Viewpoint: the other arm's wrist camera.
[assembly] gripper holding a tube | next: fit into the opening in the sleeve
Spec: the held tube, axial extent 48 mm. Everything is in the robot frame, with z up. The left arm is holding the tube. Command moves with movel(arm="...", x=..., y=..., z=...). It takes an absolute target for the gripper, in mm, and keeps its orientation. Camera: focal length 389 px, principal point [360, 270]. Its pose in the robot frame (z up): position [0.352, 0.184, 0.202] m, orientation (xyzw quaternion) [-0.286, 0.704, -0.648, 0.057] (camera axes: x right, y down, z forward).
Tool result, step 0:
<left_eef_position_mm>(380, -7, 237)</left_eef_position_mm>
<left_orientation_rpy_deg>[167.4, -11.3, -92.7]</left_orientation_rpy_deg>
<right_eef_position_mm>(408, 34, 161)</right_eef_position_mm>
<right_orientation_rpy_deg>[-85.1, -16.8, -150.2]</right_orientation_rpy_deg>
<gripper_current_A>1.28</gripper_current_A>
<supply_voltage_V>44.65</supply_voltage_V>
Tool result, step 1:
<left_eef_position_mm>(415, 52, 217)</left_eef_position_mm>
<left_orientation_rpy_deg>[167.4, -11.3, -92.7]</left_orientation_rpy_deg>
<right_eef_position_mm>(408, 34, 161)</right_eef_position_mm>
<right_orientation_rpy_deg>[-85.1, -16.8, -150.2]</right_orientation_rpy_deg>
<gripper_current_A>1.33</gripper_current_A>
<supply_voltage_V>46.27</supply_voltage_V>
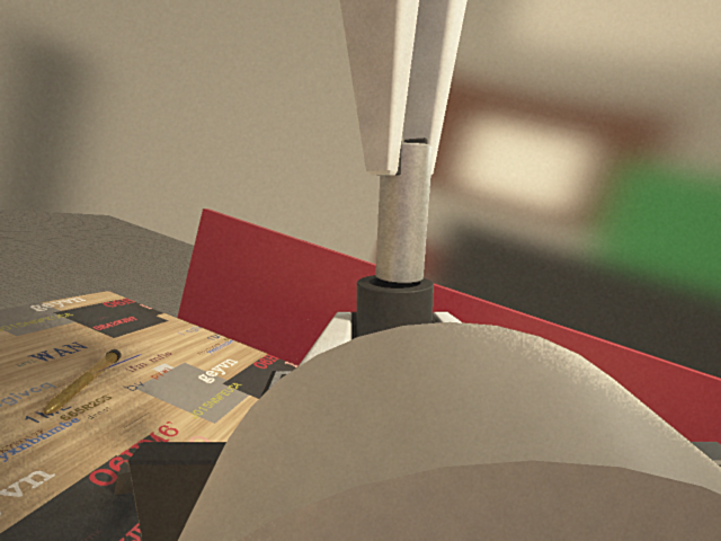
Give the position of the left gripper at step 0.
(380, -7, 237)

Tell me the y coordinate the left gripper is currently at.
52 mm
